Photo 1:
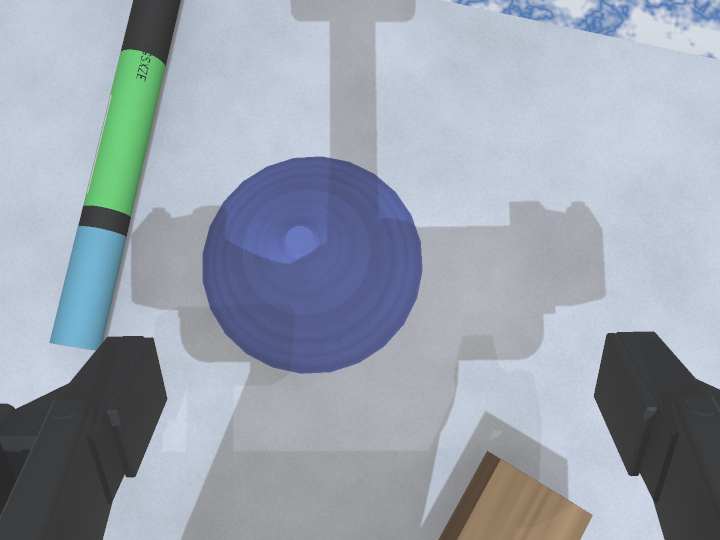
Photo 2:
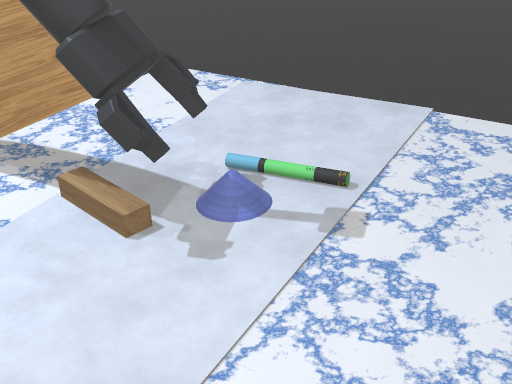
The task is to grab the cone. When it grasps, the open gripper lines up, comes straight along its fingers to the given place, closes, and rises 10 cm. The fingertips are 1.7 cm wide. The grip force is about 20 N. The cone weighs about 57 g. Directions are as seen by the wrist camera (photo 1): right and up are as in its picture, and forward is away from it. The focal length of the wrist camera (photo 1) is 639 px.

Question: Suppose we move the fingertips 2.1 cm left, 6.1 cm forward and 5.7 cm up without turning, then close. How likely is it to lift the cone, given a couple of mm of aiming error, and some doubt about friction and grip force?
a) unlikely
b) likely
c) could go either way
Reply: a

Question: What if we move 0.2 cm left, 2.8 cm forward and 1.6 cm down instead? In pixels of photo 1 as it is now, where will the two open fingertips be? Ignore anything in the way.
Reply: [189, 414] and [551, 412]
